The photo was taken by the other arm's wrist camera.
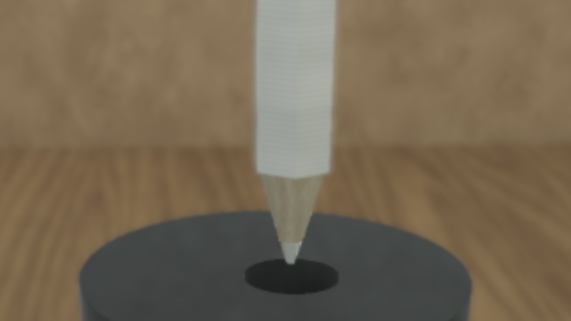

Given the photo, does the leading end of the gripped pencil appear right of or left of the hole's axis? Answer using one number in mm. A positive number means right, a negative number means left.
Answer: -0.2
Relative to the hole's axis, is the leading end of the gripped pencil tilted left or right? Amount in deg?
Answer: 0°
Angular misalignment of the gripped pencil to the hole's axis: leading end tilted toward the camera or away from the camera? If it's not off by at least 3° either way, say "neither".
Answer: neither
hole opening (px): (291, 275)
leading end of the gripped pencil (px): (290, 262)
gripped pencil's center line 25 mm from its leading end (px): (294, 34)
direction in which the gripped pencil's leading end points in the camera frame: [-0.02, 0.87, 0.49]
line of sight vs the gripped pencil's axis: 69°
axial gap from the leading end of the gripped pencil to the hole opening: 1.7 mm
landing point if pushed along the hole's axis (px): (290, 276)
